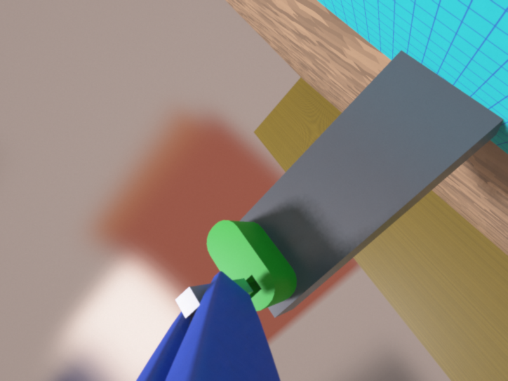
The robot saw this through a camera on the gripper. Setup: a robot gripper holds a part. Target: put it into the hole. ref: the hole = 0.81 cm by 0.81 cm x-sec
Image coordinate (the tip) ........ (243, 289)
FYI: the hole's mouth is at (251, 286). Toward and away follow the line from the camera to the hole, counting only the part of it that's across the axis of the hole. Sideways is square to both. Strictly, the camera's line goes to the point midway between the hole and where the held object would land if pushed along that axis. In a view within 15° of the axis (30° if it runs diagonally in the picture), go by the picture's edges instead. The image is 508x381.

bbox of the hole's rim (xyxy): [240, 274, 261, 299]
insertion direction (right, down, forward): [0.52, 0.12, 0.85]
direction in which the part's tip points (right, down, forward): [0.42, 0.17, 0.89]
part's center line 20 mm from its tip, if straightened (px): (215, 297)
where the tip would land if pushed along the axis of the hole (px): (251, 287)
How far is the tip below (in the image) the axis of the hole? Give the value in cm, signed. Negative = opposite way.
0.0
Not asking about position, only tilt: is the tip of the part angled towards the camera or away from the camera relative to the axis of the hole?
away
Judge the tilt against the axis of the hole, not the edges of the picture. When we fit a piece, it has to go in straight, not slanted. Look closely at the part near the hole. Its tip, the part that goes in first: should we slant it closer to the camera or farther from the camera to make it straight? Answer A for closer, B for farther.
A
